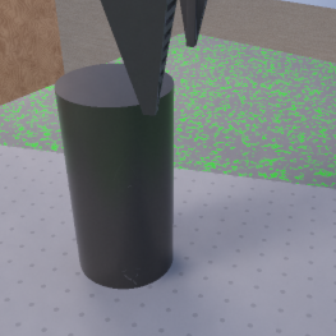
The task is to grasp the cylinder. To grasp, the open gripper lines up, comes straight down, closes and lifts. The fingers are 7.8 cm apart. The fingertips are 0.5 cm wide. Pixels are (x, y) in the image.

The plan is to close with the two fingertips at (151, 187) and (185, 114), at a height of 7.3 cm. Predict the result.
It slips out as the fingers close.
